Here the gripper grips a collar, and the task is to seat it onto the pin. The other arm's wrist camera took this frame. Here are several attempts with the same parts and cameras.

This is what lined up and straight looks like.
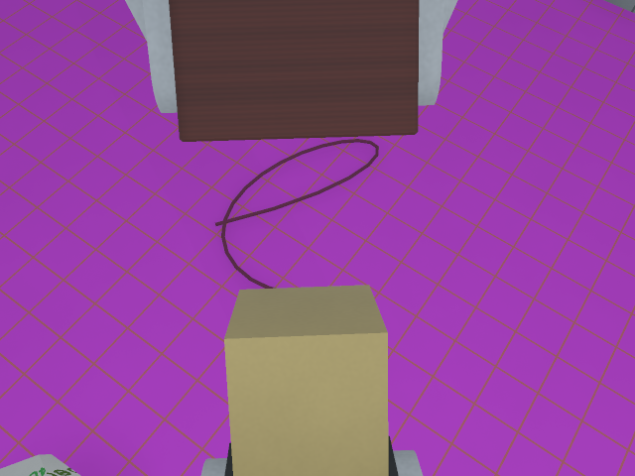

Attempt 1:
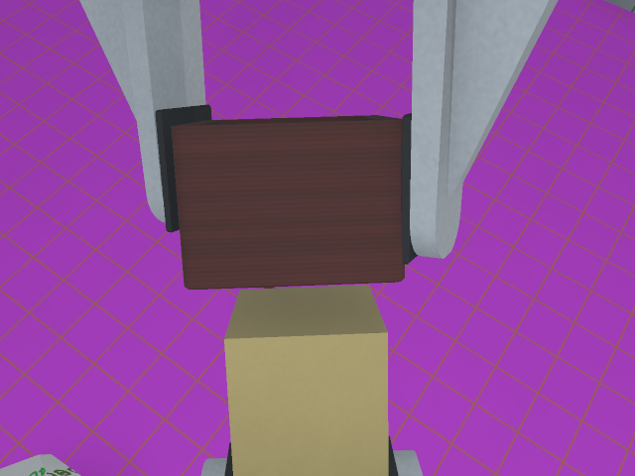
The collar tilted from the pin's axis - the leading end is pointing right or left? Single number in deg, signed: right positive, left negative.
0
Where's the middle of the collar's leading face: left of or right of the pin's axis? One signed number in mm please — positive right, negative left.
-1.2
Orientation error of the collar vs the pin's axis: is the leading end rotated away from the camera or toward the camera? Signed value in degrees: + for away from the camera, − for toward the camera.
0
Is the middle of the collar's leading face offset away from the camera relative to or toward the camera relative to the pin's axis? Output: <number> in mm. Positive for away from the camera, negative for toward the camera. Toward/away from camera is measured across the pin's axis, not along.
1.9

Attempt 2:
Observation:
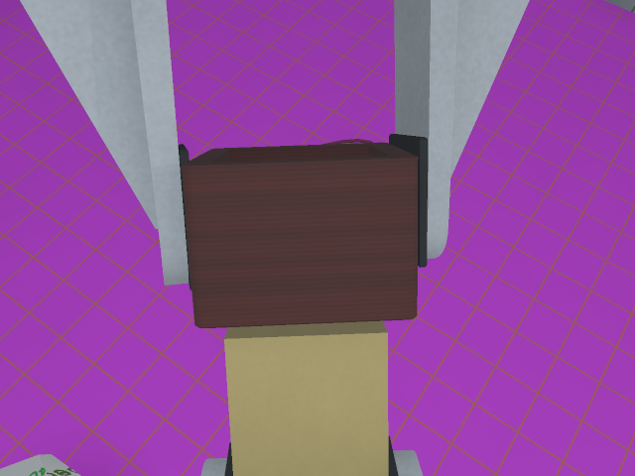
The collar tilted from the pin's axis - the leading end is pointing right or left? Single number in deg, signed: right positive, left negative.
0
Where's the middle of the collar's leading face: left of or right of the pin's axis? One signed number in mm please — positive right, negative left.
0.1
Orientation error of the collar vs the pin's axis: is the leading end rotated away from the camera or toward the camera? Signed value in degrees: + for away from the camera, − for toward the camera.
0
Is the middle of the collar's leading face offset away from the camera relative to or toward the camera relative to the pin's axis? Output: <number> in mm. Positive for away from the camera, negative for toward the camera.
0.0

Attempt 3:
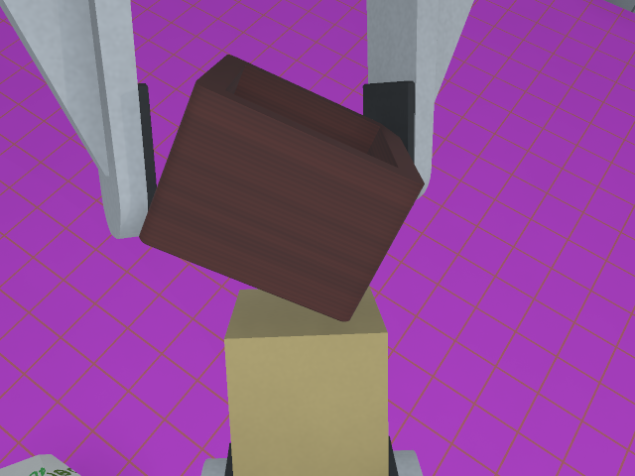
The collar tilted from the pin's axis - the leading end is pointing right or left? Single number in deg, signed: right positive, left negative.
-25
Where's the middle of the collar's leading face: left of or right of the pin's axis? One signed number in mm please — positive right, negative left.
-6.8
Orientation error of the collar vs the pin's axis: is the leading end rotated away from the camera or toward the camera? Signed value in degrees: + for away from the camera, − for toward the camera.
12

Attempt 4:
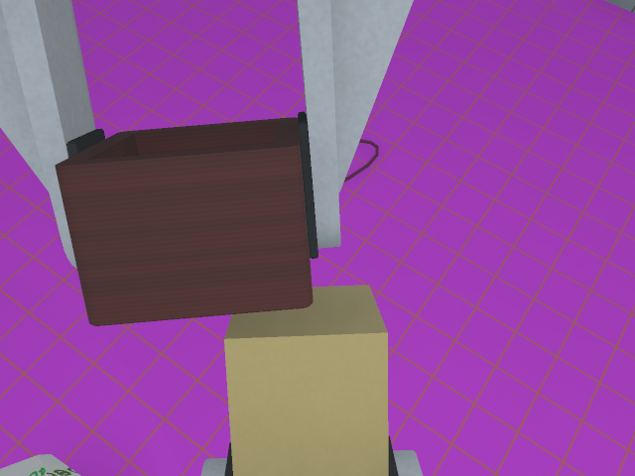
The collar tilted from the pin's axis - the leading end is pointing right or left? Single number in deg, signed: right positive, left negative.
3
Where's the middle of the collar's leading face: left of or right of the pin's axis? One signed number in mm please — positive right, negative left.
-13.2
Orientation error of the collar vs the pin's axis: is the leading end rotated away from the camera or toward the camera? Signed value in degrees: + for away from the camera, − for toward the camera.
5

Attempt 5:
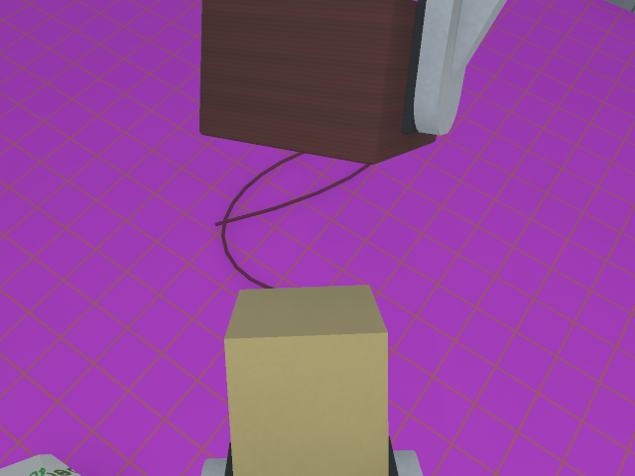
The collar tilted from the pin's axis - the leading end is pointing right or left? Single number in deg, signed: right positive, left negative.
-6
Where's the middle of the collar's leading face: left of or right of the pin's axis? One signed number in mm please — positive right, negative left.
3.7
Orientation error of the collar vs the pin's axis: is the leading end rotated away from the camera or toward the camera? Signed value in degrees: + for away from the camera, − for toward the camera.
6
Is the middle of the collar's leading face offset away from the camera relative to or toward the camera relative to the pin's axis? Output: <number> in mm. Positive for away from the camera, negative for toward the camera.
10.6

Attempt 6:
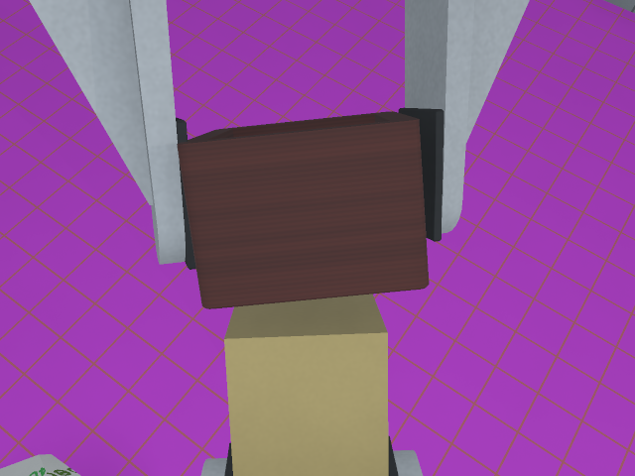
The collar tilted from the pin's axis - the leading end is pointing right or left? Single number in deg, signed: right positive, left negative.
4
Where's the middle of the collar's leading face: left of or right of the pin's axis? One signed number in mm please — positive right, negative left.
1.8
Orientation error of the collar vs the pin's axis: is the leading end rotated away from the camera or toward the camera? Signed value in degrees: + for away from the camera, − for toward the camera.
1
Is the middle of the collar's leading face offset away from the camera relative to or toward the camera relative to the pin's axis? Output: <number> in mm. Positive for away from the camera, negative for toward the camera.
-1.1

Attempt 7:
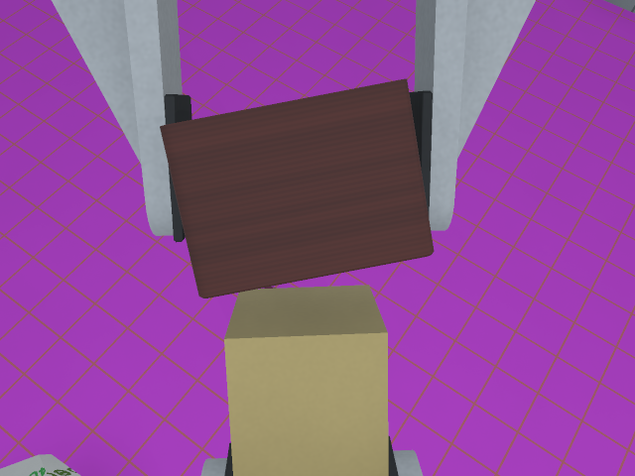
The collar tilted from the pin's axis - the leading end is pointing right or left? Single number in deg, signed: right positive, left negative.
9
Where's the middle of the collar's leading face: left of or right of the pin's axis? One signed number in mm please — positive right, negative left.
1.6
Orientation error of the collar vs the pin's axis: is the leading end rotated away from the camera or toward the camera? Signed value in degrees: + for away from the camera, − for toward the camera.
-2
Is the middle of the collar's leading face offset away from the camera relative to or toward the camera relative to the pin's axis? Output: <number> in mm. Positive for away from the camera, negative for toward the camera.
-3.9
